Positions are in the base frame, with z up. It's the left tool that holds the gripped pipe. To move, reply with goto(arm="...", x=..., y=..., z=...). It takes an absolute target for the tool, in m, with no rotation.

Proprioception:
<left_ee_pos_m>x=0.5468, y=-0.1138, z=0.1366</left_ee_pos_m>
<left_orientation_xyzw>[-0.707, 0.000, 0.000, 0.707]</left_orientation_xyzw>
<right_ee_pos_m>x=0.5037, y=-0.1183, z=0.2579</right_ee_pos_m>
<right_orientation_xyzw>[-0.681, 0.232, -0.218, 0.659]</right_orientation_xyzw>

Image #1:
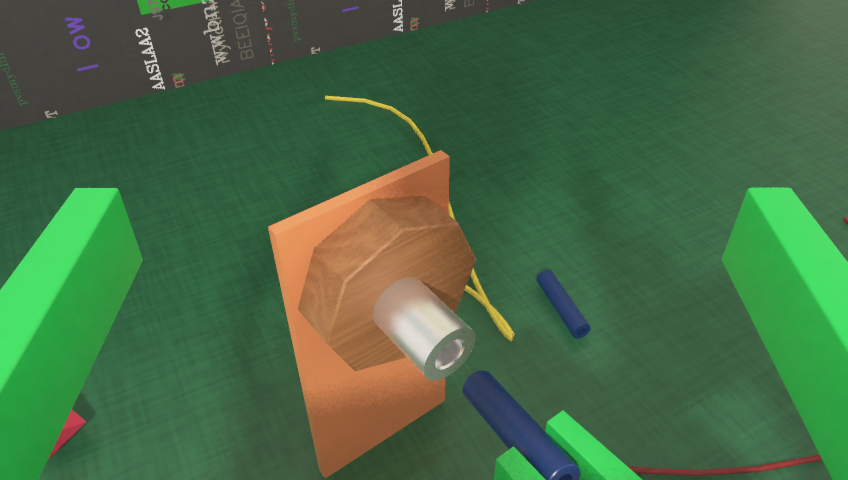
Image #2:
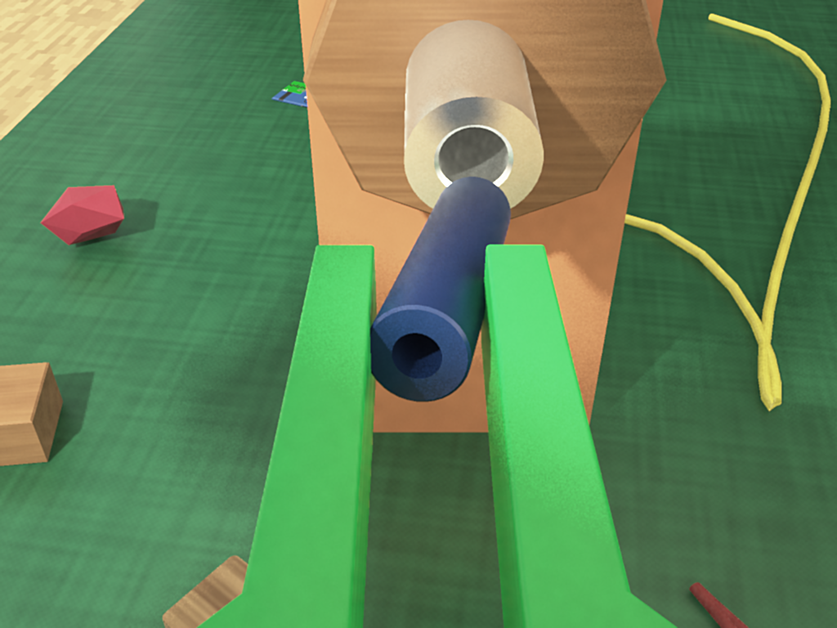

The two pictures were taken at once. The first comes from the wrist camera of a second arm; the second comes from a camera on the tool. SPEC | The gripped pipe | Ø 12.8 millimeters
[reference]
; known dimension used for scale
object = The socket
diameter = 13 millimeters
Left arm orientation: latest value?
[-0.707, 0.000, 0.000, 0.707]
